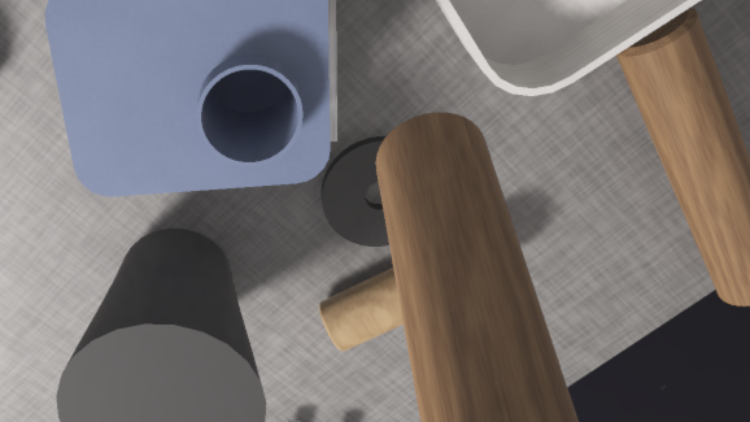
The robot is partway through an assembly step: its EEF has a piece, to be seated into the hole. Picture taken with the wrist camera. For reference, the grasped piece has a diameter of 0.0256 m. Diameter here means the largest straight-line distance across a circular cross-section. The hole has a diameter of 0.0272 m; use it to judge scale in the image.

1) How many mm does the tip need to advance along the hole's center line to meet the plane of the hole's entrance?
38 mm
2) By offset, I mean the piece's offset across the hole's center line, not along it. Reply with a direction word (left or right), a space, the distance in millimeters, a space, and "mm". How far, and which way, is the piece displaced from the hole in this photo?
right 42 mm
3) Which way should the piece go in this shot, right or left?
It should go left.
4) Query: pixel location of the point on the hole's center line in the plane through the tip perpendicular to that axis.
[251, 174]
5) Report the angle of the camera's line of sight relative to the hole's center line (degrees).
21.0°
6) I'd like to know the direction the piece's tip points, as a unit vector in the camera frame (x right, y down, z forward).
[0.02, -0.73, 0.68]
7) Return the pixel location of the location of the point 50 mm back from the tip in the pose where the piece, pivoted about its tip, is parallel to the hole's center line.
[478, 259]
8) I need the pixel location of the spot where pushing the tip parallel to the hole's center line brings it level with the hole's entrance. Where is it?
[403, 98]
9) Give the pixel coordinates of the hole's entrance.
[249, 117]
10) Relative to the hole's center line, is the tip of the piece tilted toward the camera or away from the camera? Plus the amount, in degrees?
Toward, 12.1°
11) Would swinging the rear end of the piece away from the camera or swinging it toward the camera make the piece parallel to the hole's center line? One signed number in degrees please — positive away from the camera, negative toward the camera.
-12.1
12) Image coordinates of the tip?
[429, 153]
